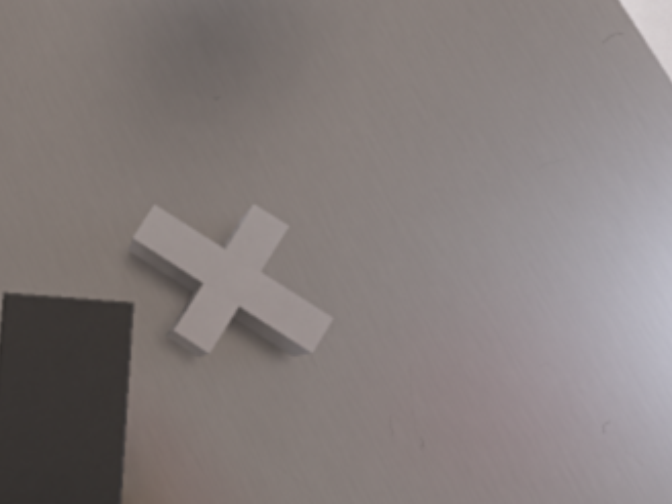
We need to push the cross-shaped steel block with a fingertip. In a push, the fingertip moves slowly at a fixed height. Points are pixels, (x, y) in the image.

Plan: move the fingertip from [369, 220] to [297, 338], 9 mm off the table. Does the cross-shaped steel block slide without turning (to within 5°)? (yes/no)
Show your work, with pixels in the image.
In the image, it goes mostly down.
The center of mass is at [225, 282].
The push's line passes right of the center of mass.
Pushing down, right of the center of mass, turns it clockwise.
Answer: no
